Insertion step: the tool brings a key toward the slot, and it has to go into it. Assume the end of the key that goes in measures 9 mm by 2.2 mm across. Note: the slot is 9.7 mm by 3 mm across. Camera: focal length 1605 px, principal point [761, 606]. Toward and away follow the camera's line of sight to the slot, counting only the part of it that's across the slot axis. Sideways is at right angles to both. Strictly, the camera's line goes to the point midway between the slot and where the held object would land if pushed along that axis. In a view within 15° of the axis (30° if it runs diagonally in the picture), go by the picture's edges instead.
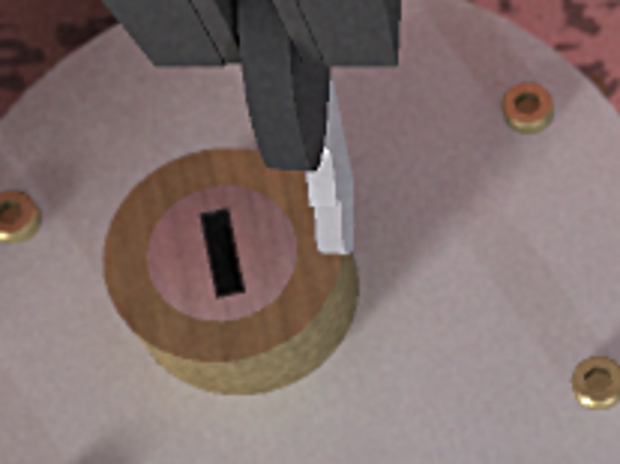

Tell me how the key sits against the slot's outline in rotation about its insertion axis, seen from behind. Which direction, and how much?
Clockwise, 14 degrees
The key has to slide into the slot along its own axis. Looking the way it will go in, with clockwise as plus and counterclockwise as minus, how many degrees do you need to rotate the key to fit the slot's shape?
-14°
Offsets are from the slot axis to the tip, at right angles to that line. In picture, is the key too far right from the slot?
Yes
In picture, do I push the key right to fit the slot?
No
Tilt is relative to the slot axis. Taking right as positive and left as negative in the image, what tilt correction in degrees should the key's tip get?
5°
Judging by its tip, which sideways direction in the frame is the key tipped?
Left
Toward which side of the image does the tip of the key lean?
Left
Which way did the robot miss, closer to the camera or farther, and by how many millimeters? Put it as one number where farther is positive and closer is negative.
-11 mm
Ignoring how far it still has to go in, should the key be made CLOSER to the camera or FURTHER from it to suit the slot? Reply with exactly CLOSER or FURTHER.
FURTHER
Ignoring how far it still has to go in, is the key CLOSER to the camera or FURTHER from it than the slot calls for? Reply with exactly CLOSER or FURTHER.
CLOSER
